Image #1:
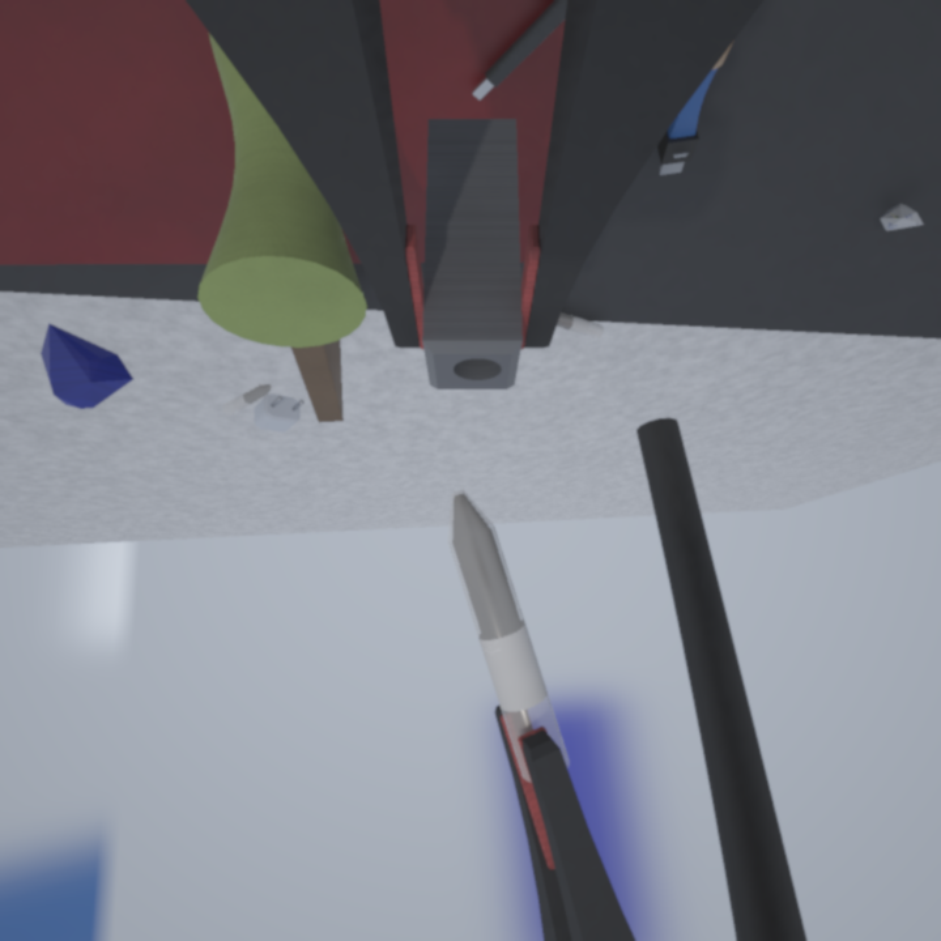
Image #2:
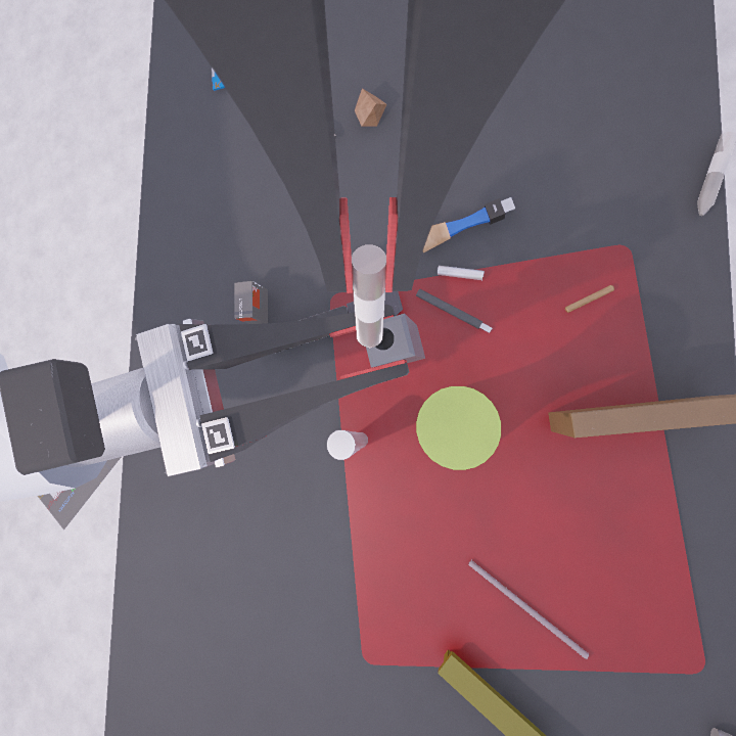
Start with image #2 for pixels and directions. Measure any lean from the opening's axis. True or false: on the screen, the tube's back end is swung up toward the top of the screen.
True

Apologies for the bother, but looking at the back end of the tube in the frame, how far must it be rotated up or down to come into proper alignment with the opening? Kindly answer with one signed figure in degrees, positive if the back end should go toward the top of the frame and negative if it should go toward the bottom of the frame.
-21.1°

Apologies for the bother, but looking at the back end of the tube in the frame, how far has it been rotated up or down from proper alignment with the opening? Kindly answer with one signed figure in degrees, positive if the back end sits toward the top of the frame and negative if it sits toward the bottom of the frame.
+21.1°

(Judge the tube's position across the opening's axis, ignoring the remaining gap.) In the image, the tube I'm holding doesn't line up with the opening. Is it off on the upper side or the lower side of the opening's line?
lower

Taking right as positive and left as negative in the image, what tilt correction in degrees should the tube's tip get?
10.9°

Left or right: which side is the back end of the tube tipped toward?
Right
